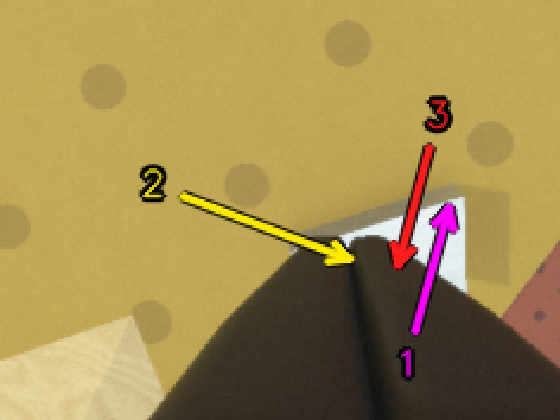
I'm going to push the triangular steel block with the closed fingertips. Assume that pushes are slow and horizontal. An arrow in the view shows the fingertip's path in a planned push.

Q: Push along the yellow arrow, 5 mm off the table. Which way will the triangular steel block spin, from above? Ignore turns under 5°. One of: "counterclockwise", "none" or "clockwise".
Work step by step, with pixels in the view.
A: The push goes from (183, 196) to (349, 259).
In the view, it goes mostly right.
The center of mass is at (402, 239).
The push's line passes below the center of mass.
Pushing right, below the center of mass, turns it counterclockwise.
Answer: counterclockwise
